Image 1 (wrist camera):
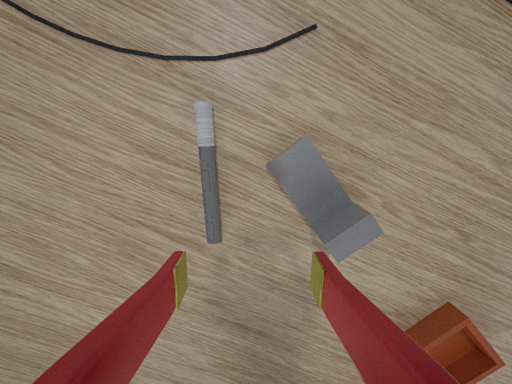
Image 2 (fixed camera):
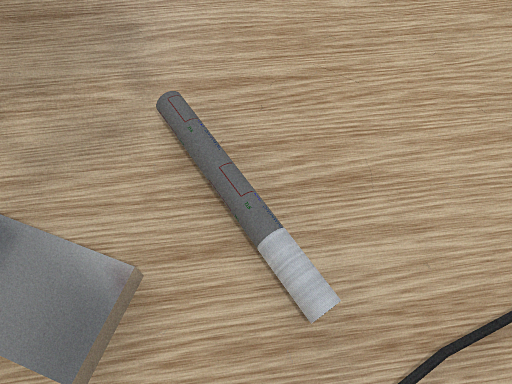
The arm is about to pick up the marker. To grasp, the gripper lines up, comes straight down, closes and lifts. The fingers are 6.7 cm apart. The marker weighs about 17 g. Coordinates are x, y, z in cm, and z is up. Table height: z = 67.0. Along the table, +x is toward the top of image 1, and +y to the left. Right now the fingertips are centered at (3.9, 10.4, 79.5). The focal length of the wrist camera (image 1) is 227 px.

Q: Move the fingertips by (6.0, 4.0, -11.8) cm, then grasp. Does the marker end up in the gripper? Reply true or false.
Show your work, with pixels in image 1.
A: Open fingertips: (174, 148) and (242, 149)
Their height above the table: 0.7 cm
Way in: clear.
The fingers overlap it by 0.9 cm from their tips.
Width at the pads: 1.5 cm
Once gripped, the pads press on it head-on.
Weight: about 17 g
Center of mass: (208, 176), 2.8 cm horizontally from the middle of where it's gripped
The pads can hold that.
Answer: true
